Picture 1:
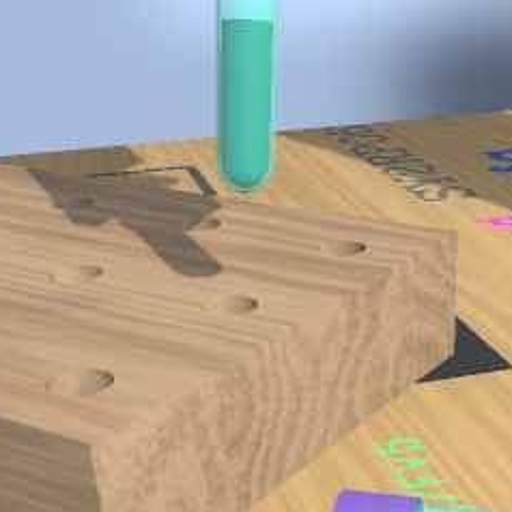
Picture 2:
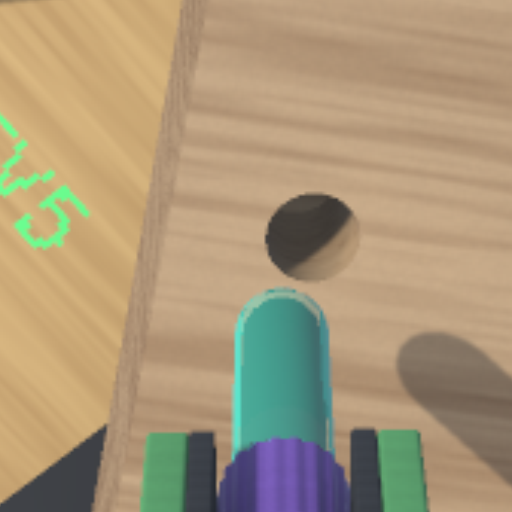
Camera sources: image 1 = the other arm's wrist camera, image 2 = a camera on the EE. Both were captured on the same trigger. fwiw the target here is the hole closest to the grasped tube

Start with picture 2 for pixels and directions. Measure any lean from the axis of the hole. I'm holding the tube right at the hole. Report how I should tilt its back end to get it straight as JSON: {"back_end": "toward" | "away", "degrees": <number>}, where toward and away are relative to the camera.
{"back_end": "toward", "degrees": 2}

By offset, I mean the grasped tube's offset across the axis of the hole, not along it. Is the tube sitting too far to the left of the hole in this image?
Yes

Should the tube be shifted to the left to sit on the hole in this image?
No

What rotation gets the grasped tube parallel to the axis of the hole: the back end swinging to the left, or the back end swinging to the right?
right

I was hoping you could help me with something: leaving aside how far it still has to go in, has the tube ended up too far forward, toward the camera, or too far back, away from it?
forward

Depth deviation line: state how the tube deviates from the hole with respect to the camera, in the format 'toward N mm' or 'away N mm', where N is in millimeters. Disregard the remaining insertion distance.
toward 1.4 mm
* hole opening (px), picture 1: (228,305)
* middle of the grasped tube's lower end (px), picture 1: (244,192)
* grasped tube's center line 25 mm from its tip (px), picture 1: (247,19)
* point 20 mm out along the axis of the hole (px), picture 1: (217,186)
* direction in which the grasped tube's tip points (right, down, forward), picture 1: [-0.07, 0.86, 0.50]
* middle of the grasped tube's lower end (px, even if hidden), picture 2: (281,313)
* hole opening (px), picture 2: (313,237)
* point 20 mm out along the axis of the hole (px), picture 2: (332,317)
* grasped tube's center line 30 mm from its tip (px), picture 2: (283,475)
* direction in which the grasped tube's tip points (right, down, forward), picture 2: [-0.01, -0.52, 0.86]
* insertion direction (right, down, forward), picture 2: [-0.09, -0.47, 0.88]
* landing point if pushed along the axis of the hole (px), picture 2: (266,236)
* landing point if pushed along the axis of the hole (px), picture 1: (253,309)

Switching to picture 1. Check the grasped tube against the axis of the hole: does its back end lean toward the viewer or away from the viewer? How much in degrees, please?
away, 1°
